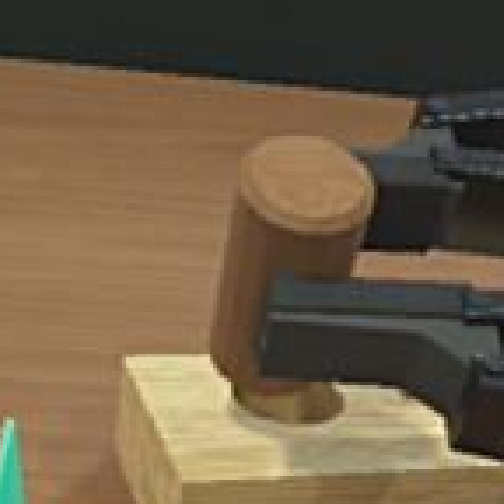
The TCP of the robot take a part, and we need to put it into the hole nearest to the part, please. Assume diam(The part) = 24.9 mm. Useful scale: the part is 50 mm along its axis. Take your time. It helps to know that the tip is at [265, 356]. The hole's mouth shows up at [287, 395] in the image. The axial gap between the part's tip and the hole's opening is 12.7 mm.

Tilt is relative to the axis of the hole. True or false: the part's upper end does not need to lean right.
true
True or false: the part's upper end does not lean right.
false
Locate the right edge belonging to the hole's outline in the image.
[345, 404]
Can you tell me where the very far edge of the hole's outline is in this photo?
[291, 368]
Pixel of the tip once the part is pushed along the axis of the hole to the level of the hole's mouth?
[257, 409]
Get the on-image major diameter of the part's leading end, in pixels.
100
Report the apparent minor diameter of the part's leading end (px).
75
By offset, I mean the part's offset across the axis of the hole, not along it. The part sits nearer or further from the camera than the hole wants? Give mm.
Nearer, 8.3 mm.
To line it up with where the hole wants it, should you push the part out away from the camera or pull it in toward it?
Push out
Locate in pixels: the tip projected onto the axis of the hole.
[296, 343]
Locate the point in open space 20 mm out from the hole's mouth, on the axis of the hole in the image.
[301, 312]
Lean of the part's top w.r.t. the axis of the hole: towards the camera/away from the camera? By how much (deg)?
21.4° towards
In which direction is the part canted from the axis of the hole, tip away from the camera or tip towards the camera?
away
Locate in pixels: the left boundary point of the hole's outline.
[230, 386]
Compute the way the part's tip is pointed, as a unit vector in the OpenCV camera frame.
[-0.14, 0.57, 0.81]
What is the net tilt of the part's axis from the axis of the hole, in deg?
21.6
